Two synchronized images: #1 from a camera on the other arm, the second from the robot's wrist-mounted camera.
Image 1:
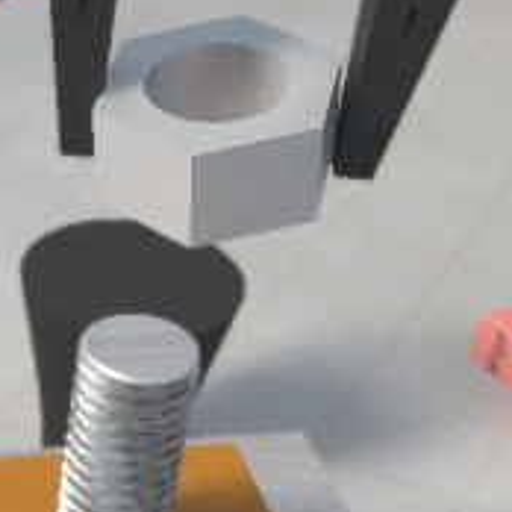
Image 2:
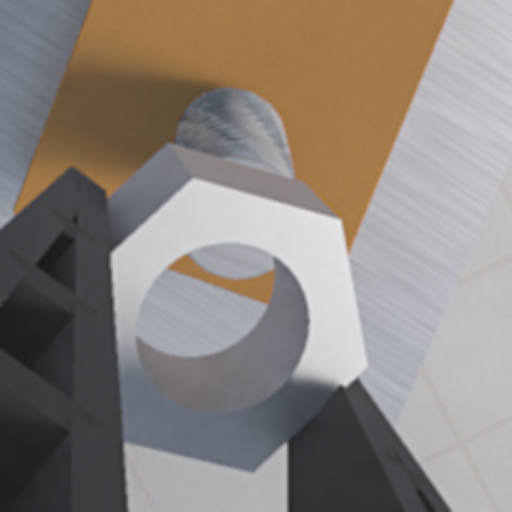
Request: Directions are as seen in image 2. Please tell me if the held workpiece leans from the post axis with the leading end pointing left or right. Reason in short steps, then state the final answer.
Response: Leading end at (195, 279)
10 mm back along its center line: (215, 314)
If it were straight, that would be at (196, 317)
The difference has a component of 19.4 px right
At about 10.5 px/mm, that's 19.4 / 10.5 = 1.8 mm
Its rear end leans asin(1.8 / 10) = 10° that way, so its leading end points left
Answer: left

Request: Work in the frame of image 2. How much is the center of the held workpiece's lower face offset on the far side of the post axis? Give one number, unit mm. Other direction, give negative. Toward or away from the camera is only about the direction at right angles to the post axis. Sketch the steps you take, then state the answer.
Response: Image 2: leading end at (195, 279), post at (238, 219)
Image 1: leading end at (214, 174), post at (140, 345)
Let g be the gap along the axis, d the offset away from image 2's camera, and s the offset to the right in image 2
s ≈ -5.1 mm
In image 2 it looks 5.5 mm out along the axis: 0.32 g + 0.95 d + 0.04 s = 5.5
In image 1 it looks 22.0 mm out along the axis: 0.82 g + 0.4 d - 0.41 s = 22.0
Solving: g = 25.5 mm, d = -2.6 mm
Answer: -2.6

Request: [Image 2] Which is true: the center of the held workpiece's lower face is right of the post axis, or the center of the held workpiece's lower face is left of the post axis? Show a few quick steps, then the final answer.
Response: Leading end at (195, 279), post at (238, 219)
Gap along the axis ≈ 25.5 mm
Pushed straight on, it lands at (194, 201)
Its miss has a component of 42.8 px left
Scale that way ≈ 8.35 px/mm
Offset = 42.8 / 8.35 = 5.1 mm
Answer: left
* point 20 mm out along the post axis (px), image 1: (161, 215)
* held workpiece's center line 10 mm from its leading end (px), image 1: (216, 107)
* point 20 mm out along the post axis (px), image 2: (245, 280)
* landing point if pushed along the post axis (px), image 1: (184, 343)

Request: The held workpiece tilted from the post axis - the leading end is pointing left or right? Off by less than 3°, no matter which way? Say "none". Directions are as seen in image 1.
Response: right

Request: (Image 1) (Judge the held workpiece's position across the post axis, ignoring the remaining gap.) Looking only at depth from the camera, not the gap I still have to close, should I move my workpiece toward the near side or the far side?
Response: Toward the near side.

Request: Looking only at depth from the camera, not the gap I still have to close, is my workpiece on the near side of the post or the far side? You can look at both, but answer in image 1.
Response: It's on the far side.
